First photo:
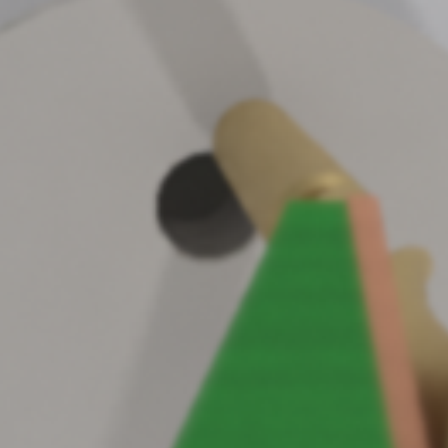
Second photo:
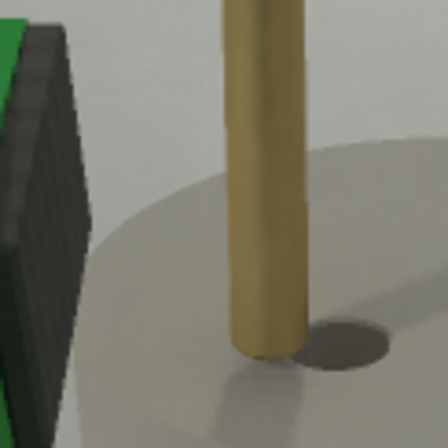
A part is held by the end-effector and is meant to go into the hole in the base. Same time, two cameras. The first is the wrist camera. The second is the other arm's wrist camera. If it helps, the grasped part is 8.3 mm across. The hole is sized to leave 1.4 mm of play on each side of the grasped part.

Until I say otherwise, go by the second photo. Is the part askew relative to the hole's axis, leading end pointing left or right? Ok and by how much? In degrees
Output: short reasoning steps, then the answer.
Leading end at (270, 346)
30 mm back along its center line: (264, 78)
If it were straight, that would be at (255, 81)
The difference has a component of 9.5 px right
At about 9.91 px/mm, that's 9.5 / 9.91 = 1.0 mm
Its back end leans asin(1.0 / 30) = 2° that way, so its leading end points left
So: 2° left
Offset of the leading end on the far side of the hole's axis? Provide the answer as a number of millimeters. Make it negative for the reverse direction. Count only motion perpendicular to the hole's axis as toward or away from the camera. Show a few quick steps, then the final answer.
Leading end at (270, 346), hole at (338, 343)
Gap along the axis ≈ 1.8 mm
Pushed straight in, it lands at (270, 361)
Its miss has a component of 13.7 px towards the camera
Scale that way ≈ 4.5 px/mm
Offset = 13.7 / 4.5 = 3.0 mm
So: -3.0
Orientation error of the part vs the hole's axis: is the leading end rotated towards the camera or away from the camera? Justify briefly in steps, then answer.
If it were straight, the part would be seen about 62° from end-on
It's seen about 63° from end-on
Its back end leans 63 - 62 = 1° away from the camera, so its leading end points towards the camera
So: Towards
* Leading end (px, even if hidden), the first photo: (253, 139)
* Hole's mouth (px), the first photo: (209, 205)
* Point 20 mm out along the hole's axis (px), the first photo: (233, 240)
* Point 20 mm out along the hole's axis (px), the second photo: (331, 173)
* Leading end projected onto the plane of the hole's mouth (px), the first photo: (250, 137)
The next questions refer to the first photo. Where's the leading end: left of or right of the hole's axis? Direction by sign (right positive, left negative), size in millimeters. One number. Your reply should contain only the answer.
4.0
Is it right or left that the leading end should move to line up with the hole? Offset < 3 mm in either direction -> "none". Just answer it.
Left
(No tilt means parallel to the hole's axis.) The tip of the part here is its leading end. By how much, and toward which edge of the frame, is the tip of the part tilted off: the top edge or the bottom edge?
2° toward the top edge
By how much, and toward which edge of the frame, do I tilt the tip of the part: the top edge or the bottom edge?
2° toward the bottom edge
